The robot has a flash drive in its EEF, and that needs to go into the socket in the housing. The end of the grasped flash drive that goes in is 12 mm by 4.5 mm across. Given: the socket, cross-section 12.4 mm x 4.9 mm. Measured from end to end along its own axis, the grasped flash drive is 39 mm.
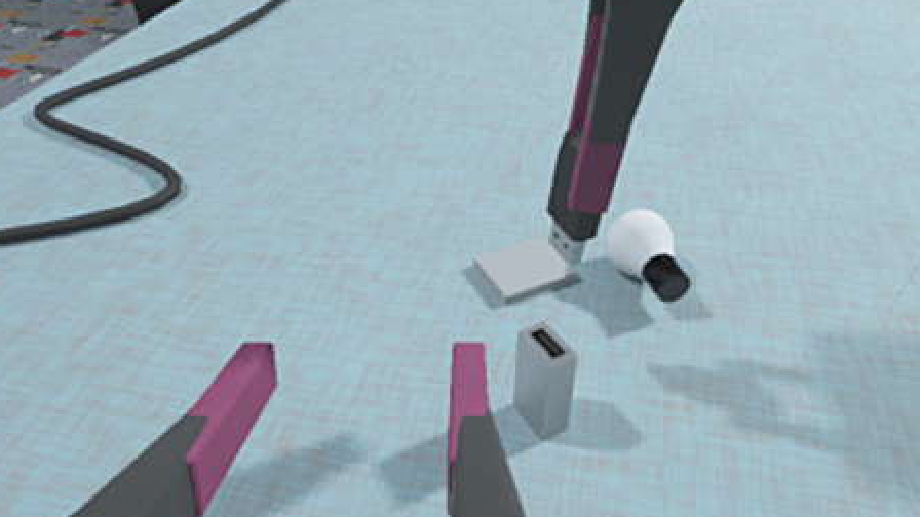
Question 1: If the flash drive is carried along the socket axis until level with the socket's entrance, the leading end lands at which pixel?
(559, 292)

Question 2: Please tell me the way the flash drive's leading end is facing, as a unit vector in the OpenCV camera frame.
[-0.06, 0.67, 0.74]

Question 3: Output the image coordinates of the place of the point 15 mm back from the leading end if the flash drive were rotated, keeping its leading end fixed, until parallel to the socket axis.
(568, 211)

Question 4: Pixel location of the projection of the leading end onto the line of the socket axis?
(551, 301)

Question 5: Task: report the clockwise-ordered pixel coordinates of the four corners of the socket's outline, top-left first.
(528, 333), (542, 327), (566, 353), (553, 359)

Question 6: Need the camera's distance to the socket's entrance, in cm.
19.9 cm

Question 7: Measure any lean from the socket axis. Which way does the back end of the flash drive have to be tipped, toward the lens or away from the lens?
Away from the lens

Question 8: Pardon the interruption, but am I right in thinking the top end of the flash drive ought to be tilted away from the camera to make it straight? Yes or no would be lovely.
Yes

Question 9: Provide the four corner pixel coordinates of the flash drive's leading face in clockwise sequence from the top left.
(547, 242), (559, 238), (581, 262), (568, 267)

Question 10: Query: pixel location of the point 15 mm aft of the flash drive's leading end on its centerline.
(572, 215)

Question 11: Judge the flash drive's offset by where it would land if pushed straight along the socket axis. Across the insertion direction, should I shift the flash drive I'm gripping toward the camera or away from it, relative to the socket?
I should shift it toward the camera.

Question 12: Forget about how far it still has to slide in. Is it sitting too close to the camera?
No

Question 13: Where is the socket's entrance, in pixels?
(547, 343)

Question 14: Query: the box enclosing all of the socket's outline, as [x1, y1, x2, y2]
[528, 327, 566, 359]

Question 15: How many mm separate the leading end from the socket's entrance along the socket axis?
16.5 mm

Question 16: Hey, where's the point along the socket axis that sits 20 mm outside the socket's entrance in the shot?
(552, 292)

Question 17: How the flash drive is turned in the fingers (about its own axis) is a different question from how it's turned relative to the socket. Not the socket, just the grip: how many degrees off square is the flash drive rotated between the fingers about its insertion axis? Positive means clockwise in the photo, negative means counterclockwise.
-31°

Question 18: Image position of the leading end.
(564, 252)

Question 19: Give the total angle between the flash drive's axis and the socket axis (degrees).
8 degrees
